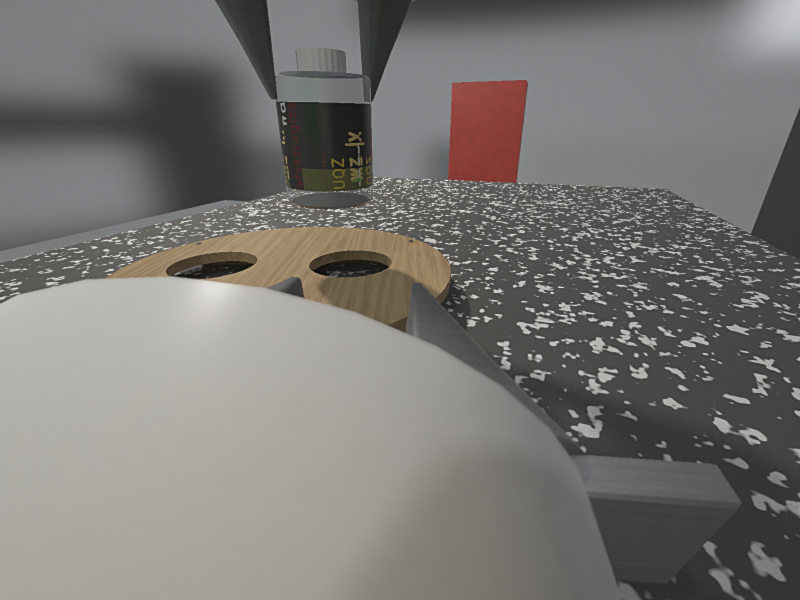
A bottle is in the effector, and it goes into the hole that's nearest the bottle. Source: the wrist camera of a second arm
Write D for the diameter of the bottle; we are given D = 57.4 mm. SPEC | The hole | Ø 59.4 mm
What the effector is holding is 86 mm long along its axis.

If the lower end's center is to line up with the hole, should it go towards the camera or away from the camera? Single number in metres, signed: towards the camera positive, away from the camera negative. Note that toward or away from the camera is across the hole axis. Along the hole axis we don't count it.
+0.007
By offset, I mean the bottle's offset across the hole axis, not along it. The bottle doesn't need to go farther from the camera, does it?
No, it doesn't.
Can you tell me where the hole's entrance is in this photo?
[351, 262]
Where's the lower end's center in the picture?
[331, 200]
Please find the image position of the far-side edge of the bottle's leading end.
[331, 192]
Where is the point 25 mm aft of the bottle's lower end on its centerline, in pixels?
[328, 161]
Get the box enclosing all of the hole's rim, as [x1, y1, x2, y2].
[309, 250, 391, 277]
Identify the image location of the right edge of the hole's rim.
[391, 260]
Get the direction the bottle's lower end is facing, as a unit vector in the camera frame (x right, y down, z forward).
[-0.02, 0.89, 0.45]
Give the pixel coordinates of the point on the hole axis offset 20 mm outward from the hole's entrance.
[349, 235]
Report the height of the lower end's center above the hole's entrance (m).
0.044
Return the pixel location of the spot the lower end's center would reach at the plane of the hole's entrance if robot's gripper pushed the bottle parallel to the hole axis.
[336, 260]
